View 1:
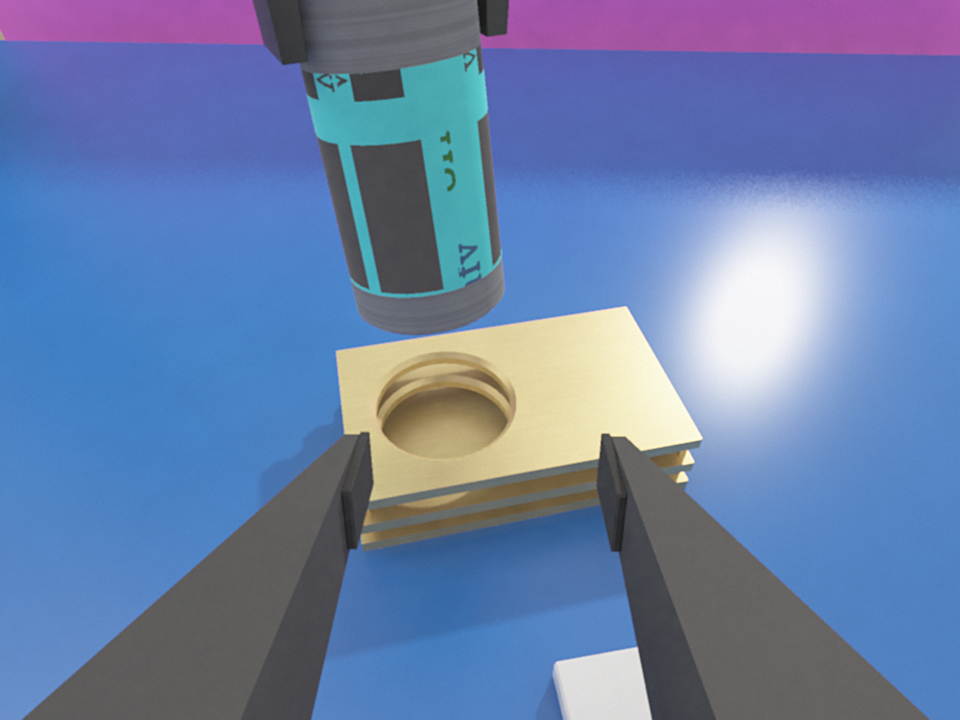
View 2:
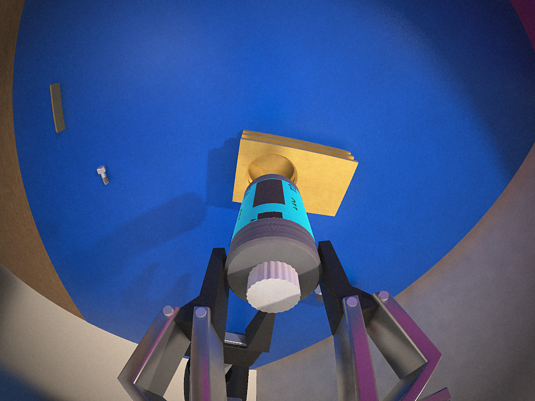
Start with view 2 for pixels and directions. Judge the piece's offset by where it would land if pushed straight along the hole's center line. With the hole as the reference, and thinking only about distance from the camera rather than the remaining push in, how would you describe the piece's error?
Closer to the camera than the target

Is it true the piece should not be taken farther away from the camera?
No

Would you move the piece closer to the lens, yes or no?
No

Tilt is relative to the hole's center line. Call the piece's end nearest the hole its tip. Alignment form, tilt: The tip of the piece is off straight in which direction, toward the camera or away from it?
The tip is off straight by 12.2° away from the camera.
